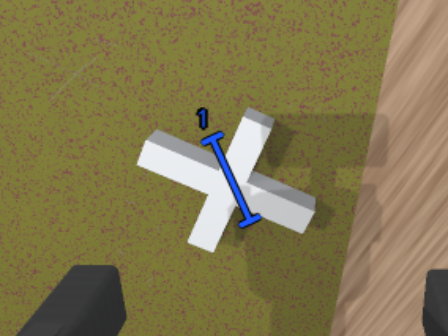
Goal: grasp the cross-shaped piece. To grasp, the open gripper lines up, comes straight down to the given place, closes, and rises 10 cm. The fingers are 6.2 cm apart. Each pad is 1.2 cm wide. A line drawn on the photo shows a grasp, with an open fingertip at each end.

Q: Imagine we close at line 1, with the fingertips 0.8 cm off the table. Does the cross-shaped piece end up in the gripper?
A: Yes.
